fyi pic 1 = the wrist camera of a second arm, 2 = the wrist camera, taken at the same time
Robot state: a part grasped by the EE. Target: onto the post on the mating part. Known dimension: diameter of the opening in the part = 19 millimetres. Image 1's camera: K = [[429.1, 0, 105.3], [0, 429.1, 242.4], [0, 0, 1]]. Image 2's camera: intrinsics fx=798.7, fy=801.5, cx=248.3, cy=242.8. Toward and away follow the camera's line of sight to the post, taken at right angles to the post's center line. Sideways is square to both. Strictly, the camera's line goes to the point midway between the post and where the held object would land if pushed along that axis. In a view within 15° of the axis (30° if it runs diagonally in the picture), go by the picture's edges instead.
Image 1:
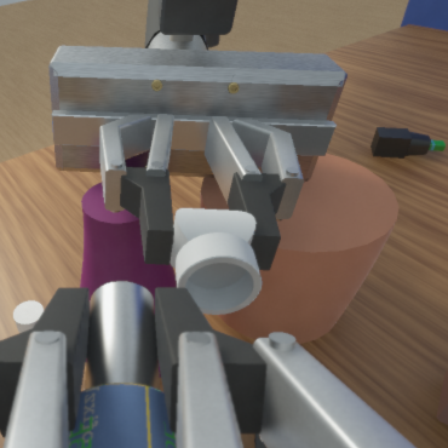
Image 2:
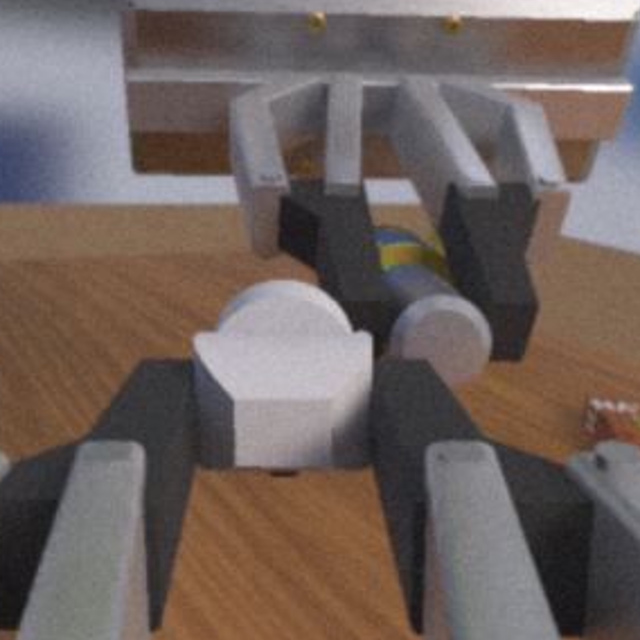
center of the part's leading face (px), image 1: (219,287)
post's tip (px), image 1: (122,297)
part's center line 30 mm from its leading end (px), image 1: (207,224)
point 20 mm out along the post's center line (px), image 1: (121,249)
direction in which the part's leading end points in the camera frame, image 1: [-0.07, 0.63, -0.77]
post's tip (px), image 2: (443,348)
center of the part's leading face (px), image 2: (282,348)
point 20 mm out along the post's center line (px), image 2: (477,388)
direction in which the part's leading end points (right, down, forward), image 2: [0.04, -0.21, 0.98]
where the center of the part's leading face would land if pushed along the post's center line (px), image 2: (281,342)
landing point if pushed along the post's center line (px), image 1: (221,296)
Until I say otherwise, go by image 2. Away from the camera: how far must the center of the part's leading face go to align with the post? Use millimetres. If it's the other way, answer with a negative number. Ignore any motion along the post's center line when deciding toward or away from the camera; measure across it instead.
13.7
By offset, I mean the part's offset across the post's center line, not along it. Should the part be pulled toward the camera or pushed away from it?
pushed
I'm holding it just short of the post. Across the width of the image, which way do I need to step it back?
To the right.
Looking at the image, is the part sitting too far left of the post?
Yes
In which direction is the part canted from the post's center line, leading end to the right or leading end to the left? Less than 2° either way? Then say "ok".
right
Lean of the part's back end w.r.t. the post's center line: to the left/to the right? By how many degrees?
left, 4°
